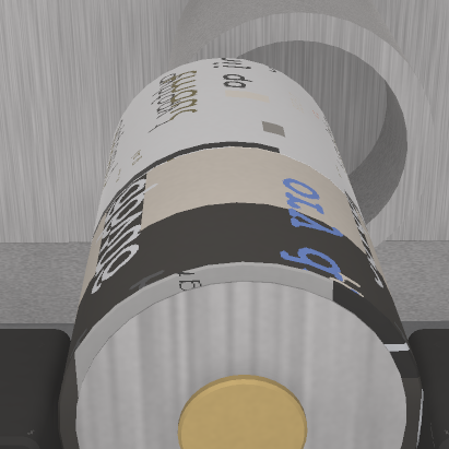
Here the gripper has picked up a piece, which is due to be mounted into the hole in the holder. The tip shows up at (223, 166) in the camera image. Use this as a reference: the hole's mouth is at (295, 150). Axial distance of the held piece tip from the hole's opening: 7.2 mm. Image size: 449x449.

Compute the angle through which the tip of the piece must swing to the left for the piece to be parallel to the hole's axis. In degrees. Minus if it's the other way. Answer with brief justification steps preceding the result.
Tip at (223, 166)
50 mm back along its center line: (237, 357)
If it were straight, that would be at (221, 357)
The difference has a component of 15.5 px to the right
At about 10.0 px/mm, that's 15.5 / 10.0 = 1.6 mm
Its tail end leans asin(1.6 / 50) = 2° that way, so its tip points to the left
Answer: -2
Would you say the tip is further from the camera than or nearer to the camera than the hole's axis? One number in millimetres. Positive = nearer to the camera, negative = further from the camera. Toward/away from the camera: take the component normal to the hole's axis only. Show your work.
Tip at (223, 166), hole at (295, 150)
Gap along the axis ≈ 7.2 mm
Pushed straight in, it lands at (223, 149)
Its miss has a component of 7.7 px nearer to the camera
Scale that way ≈ 6.1 px/mm
Offset = 7.7 / 6.1 = 1.3 mm
Answer: 1.3
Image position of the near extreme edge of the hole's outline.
(287, 41)
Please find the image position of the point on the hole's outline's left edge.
(183, 160)
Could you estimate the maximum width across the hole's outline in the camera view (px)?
225 px
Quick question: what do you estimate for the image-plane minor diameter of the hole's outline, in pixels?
208 px
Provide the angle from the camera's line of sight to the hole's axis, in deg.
22°
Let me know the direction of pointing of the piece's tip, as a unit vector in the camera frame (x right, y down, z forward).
[-0.04, -0.43, 0.90]
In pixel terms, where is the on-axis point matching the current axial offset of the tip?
(298, 168)
